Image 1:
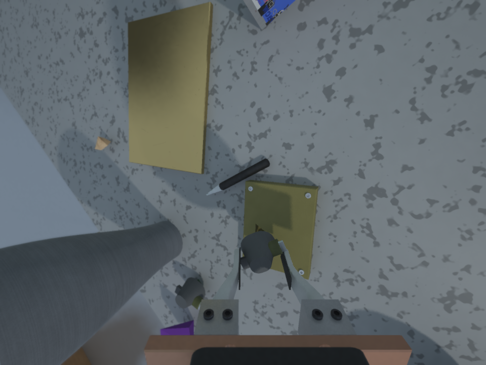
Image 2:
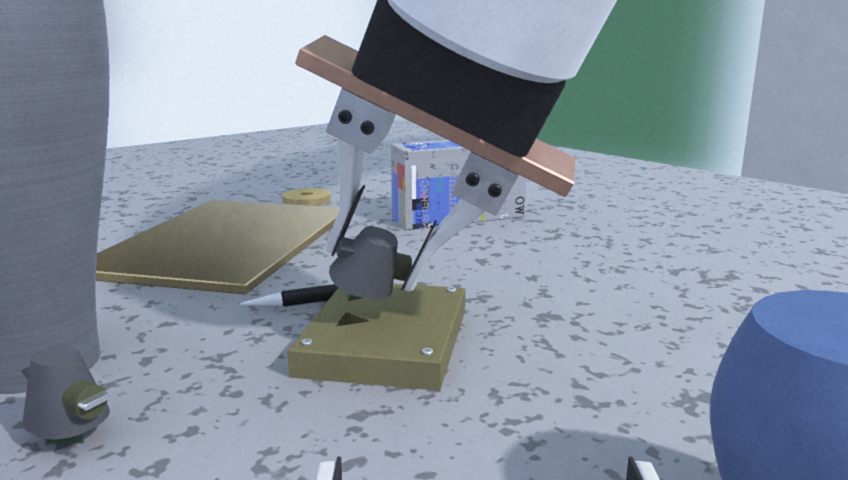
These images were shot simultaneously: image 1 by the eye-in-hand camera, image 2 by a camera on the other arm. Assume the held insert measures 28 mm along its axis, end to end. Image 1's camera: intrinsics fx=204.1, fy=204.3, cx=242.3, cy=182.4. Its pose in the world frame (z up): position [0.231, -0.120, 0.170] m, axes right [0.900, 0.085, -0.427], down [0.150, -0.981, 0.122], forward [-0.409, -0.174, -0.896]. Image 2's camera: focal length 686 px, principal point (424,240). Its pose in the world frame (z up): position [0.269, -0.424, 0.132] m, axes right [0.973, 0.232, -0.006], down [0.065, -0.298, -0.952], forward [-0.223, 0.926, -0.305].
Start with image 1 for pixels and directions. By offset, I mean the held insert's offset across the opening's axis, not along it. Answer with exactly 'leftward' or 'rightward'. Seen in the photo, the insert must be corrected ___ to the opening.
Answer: leftward
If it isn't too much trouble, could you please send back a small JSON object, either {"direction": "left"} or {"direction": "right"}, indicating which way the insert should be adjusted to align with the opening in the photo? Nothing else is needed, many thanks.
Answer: {"direction": "left"}
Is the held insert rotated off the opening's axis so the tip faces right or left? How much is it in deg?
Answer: 25° left
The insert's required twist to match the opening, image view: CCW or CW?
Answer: CW
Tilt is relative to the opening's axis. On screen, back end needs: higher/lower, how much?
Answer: Higher, 10°
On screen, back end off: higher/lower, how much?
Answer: Lower, 10°
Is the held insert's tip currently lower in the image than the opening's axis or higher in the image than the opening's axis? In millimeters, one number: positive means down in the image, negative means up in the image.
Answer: 0.3
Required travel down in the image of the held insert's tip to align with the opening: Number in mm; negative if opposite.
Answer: -0.3
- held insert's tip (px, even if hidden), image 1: (257,239)
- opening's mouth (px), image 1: (260,233)
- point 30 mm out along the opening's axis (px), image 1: (244,248)
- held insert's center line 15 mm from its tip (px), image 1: (259,251)
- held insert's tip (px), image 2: (354,293)
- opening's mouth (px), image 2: (350,319)
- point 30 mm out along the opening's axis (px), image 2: (347,247)
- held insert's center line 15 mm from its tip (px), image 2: (368,264)
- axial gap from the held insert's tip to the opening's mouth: 11.4 mm
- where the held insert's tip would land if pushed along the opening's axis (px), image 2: (355,320)
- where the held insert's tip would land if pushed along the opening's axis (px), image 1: (262,234)
